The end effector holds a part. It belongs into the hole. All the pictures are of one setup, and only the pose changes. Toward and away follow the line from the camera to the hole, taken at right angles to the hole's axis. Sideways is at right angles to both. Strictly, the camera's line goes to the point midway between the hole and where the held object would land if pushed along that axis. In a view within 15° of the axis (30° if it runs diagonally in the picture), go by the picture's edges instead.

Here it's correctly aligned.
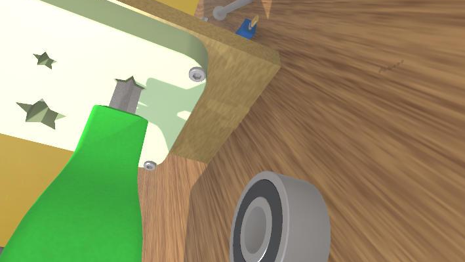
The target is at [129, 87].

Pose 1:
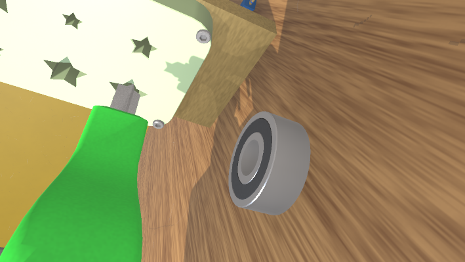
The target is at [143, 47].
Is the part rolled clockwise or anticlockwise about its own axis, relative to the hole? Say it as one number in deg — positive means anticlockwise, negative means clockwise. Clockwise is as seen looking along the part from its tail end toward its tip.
-12
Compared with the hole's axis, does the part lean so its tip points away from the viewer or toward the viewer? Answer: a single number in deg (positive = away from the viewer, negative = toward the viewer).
7
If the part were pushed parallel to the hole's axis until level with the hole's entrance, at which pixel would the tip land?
[141, 49]

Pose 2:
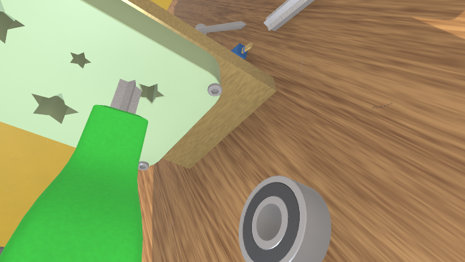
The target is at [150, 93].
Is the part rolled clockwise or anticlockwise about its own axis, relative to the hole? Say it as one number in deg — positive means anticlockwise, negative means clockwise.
-3
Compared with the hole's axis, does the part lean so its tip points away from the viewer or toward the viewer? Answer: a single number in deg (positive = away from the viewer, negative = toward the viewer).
-3
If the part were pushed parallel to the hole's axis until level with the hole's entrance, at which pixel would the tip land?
[132, 73]

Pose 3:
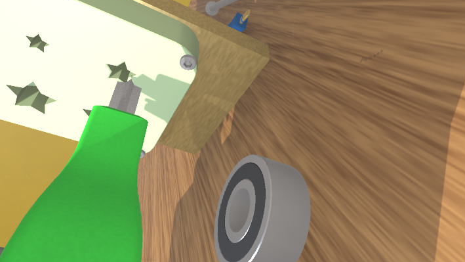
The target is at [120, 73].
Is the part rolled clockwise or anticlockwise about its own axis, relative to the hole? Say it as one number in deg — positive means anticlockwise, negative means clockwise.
5
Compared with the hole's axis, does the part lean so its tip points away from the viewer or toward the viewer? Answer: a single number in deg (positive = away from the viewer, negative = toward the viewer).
0
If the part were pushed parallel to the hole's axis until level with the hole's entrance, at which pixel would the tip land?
[132, 77]

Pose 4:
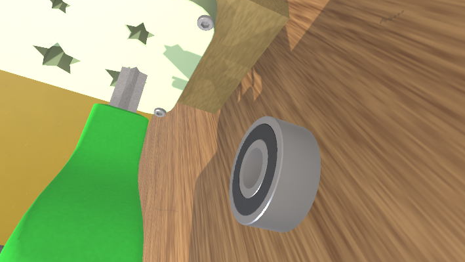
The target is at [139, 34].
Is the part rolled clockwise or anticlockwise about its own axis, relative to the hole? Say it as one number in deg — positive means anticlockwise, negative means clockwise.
0
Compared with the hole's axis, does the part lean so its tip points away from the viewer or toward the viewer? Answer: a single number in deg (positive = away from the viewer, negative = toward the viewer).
-13
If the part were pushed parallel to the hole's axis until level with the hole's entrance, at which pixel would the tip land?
[146, 35]
